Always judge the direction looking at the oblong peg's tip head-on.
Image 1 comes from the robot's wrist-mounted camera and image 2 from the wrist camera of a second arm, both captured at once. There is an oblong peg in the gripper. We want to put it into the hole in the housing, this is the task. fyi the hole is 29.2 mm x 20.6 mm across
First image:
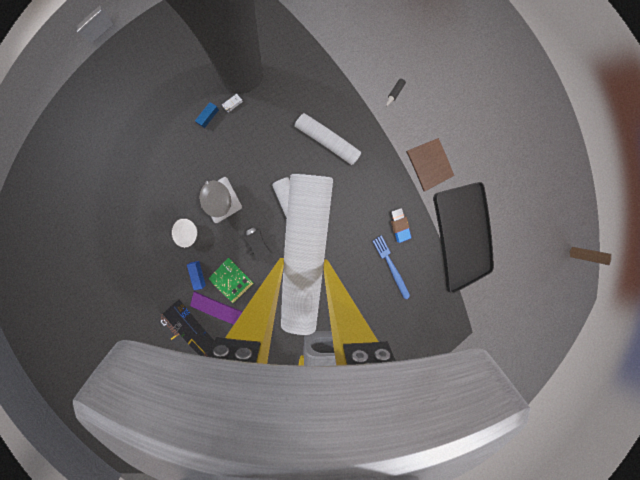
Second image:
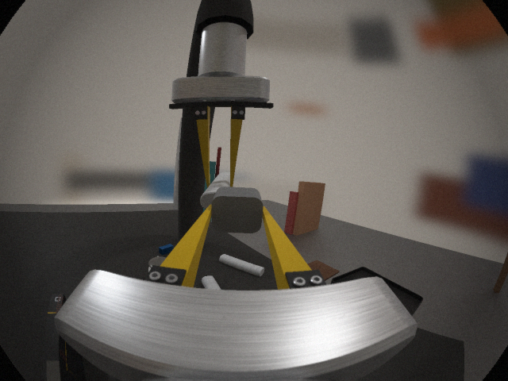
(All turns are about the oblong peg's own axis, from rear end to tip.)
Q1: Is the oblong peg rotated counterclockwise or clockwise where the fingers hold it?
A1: counterclockwise
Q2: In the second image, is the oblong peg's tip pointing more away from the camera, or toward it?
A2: toward
